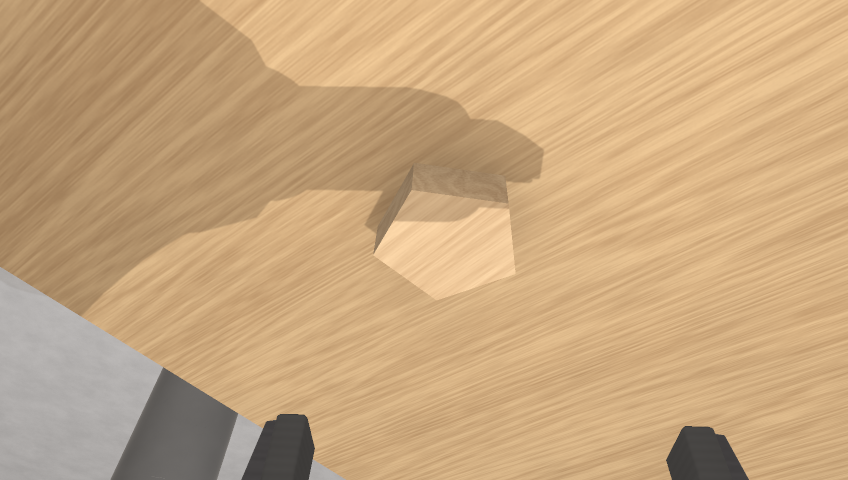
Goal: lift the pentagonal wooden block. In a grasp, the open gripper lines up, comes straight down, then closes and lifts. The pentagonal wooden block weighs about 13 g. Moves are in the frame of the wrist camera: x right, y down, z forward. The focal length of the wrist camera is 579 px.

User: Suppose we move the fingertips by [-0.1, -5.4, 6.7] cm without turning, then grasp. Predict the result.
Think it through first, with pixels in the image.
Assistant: Open fingertips: [348, 193] and [576, 197]
Their height above the table: 0.6 cm
Way in: clear.
The fingers overlap it by 0.9 cm from their tips.
Width at the pads: 3.6 cm
Once gripped, the pads press on it about 20° from head-on.
Weight: about 13 g
Center of mass: [449, 232], 1.4 cm horizontally from the middle of where it's gripped
The pads can hold that.
Answer: It's held firmly, and lifts cleanly.

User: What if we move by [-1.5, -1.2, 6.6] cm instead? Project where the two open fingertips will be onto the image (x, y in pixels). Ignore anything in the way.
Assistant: [305, 323] and [534, 329]
